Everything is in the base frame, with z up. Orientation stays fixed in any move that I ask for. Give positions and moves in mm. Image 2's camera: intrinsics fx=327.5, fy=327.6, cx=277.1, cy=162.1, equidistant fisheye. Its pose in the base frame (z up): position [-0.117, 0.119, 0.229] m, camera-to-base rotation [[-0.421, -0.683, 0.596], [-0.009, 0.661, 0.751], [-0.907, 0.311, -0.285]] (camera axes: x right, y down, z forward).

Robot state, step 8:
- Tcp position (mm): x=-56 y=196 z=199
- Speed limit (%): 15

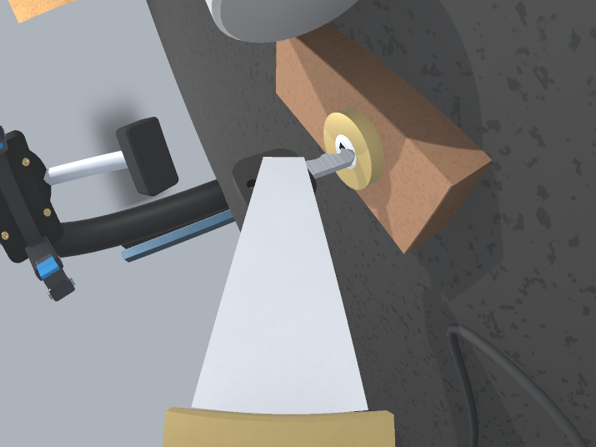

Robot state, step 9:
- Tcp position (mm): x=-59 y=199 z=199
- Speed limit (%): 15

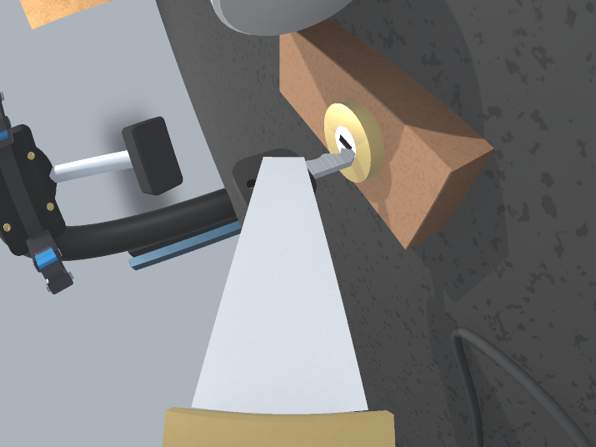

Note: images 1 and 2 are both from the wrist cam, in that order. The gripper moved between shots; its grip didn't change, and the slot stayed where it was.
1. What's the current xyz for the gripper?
x=-59 y=199 z=199

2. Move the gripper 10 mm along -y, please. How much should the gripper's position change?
x=0 y=-10 z=0

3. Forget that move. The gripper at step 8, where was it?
x=-56 y=196 z=199
